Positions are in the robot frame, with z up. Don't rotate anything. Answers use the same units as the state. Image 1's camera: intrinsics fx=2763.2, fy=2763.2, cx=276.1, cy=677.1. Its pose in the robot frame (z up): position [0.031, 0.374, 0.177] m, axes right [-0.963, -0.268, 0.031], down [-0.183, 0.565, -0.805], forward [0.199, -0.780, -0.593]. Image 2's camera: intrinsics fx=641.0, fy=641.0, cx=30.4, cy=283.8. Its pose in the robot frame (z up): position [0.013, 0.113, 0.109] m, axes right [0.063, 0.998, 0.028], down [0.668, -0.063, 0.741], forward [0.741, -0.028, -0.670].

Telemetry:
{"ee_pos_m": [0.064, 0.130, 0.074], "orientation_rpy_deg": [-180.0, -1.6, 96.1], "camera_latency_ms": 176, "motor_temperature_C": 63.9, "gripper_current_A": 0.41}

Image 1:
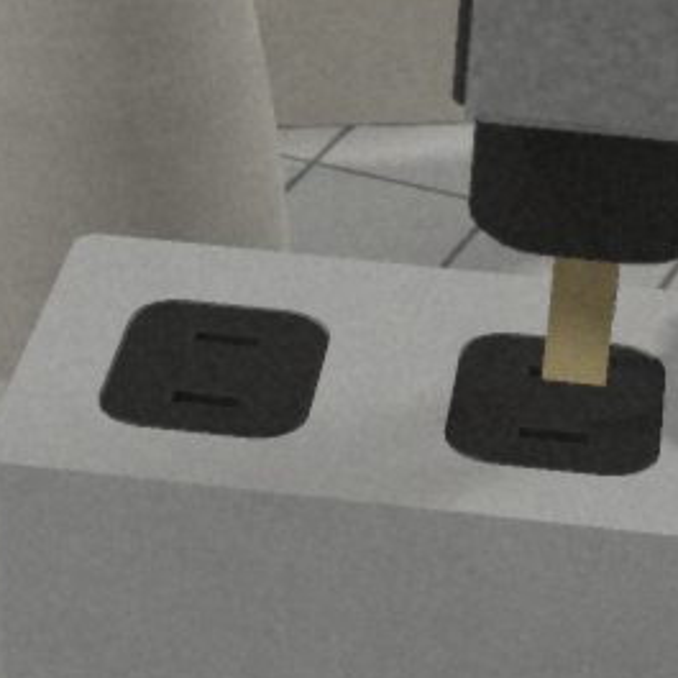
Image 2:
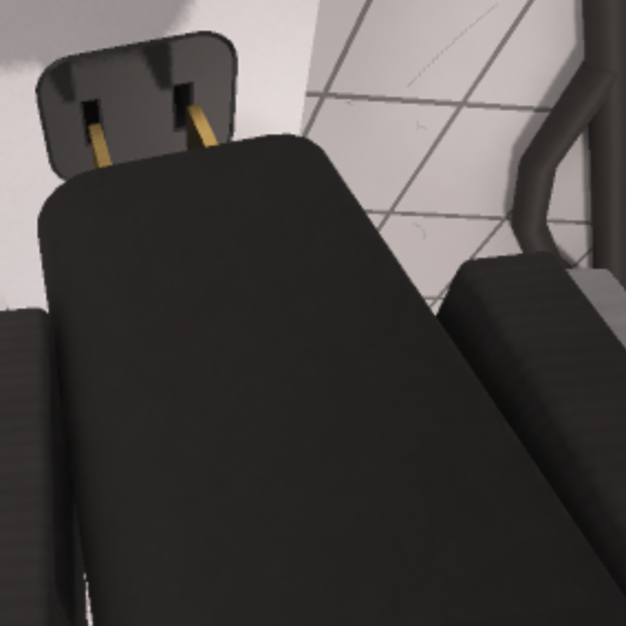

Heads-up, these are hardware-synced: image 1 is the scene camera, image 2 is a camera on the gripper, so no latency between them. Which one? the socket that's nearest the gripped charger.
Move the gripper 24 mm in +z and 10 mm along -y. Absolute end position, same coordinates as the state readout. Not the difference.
[0.064, 0.120, 0.098]
